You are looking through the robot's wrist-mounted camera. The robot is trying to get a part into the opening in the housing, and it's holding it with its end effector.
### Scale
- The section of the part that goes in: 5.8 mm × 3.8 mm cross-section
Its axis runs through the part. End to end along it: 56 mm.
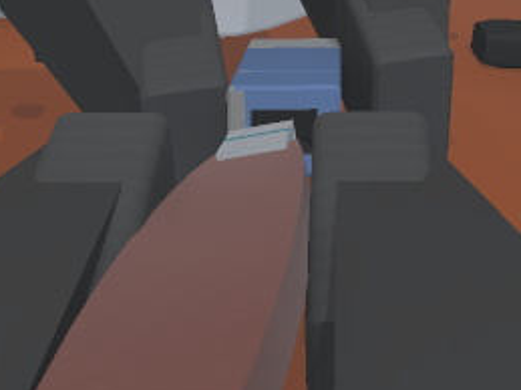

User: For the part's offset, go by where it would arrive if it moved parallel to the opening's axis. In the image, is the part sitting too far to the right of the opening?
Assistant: No

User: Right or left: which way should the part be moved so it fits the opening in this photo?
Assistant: right

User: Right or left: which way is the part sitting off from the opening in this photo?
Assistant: left

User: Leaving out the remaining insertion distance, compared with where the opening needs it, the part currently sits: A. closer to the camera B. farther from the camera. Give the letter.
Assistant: A

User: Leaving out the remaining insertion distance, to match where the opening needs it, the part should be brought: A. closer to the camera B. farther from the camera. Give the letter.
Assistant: B

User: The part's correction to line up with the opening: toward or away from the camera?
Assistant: Away

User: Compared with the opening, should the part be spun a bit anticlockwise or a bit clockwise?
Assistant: clockwise

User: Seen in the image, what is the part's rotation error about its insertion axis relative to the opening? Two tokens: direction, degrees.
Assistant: anticlockwise 10

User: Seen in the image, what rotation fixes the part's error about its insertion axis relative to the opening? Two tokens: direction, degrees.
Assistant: clockwise 10

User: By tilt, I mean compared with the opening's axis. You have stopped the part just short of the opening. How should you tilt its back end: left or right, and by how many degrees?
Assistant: Right, 2°

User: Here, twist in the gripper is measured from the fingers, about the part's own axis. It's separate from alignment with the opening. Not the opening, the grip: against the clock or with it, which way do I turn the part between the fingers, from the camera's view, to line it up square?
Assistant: with

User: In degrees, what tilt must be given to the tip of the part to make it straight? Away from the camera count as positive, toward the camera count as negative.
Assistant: -3°

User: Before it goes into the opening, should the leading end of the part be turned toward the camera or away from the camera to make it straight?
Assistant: toward
